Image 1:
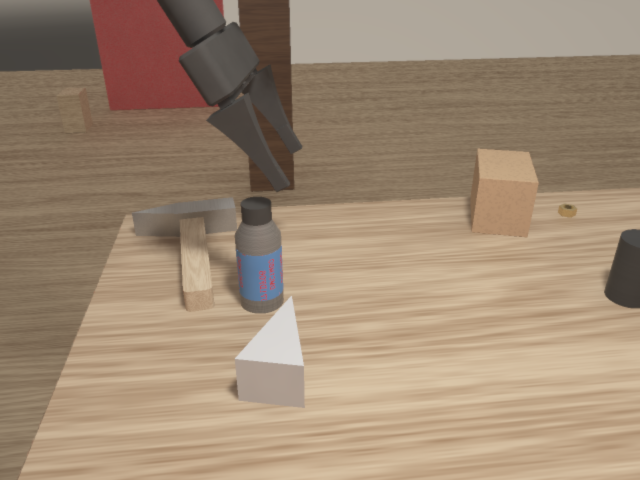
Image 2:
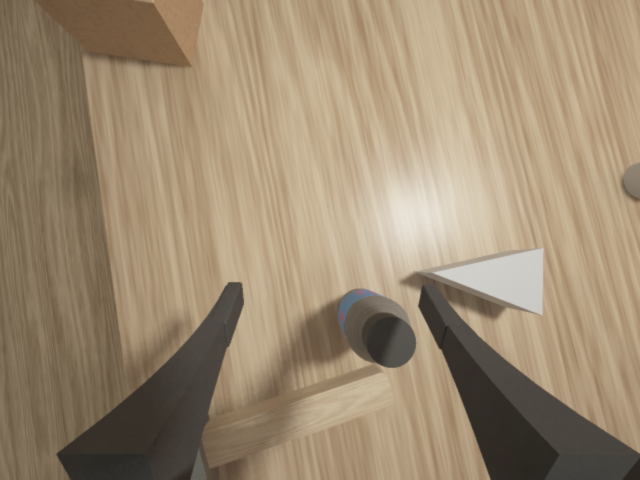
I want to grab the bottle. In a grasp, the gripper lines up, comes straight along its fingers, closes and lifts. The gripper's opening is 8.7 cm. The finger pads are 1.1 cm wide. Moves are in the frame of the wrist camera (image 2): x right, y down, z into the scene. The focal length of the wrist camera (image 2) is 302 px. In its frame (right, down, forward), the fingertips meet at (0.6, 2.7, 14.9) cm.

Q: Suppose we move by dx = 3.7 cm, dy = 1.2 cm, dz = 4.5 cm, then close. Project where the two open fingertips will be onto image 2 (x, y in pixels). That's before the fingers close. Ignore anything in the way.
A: (319, 300) and (454, 301)

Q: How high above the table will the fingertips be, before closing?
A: 8.5 cm

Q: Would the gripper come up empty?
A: No
